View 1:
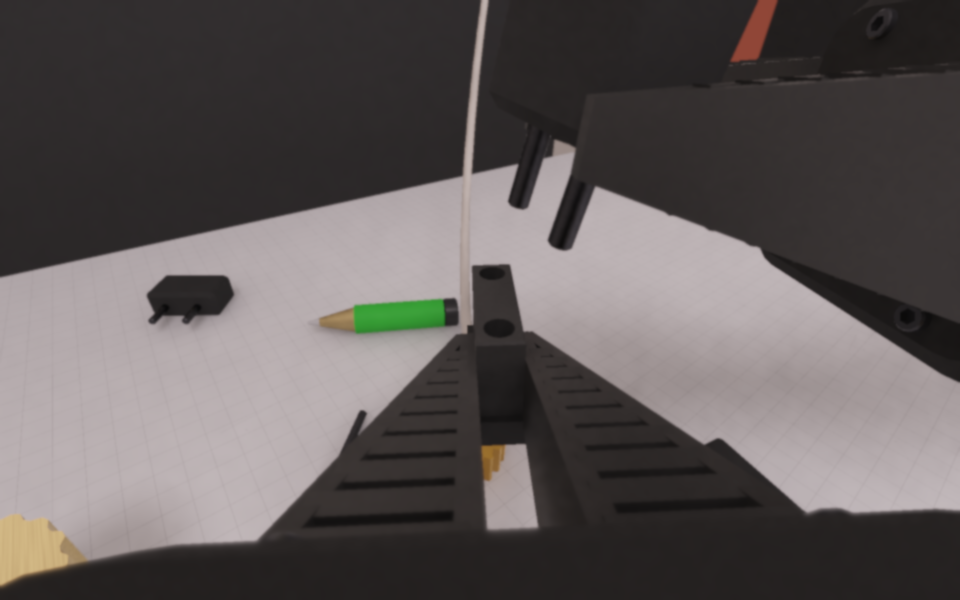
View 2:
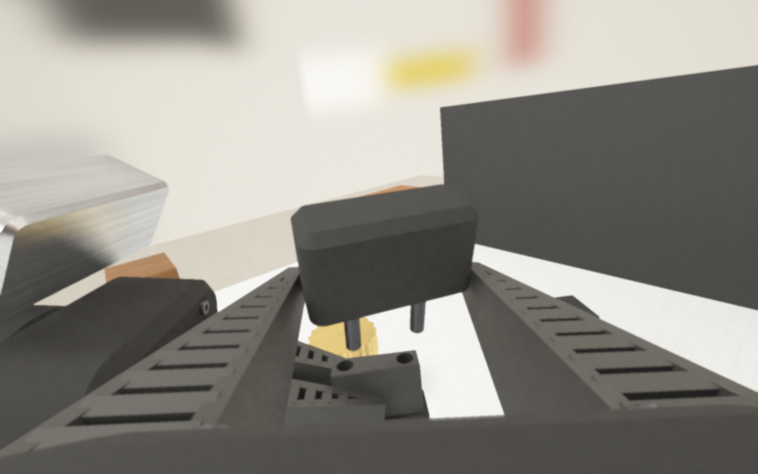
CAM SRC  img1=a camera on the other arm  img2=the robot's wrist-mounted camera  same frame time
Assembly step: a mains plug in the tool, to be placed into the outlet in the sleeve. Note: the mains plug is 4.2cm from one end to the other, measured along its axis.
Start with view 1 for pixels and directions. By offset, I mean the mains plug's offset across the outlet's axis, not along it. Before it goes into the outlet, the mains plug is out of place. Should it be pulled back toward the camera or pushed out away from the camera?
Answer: Pulled back
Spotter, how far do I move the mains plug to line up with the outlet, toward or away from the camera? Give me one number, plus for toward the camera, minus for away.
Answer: +5.2 mm
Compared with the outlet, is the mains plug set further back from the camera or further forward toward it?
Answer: Further back
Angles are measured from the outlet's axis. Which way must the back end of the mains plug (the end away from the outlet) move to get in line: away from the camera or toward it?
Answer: Toward it
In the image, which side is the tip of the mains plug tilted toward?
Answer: Left
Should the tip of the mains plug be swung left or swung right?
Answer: It should be swung right.
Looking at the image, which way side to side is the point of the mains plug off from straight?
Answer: Left
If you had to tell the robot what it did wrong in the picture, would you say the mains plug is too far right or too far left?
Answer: I'd say it's too far right.
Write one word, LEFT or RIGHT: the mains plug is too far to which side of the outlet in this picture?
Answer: RIGHT
